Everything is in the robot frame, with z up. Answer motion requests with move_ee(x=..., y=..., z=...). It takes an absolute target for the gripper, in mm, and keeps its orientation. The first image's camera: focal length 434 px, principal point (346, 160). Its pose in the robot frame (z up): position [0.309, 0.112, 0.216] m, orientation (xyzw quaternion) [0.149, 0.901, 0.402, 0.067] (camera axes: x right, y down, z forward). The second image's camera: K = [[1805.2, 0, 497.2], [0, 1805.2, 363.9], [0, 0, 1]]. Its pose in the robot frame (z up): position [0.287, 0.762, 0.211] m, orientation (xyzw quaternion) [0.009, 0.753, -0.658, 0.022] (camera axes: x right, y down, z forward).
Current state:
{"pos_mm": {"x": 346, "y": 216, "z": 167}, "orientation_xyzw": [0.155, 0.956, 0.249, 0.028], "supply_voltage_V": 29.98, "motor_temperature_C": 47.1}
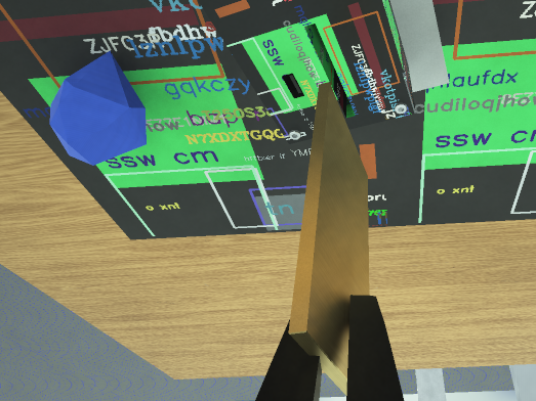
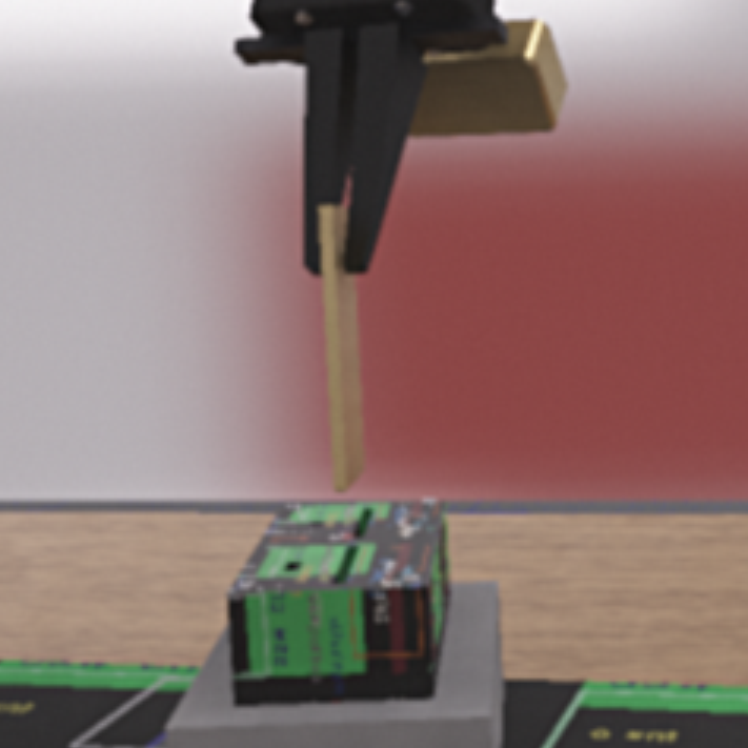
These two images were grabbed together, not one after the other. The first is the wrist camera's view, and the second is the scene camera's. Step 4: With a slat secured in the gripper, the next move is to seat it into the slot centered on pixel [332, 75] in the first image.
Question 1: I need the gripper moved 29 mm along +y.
move_ee(x=346, y=245, z=167)
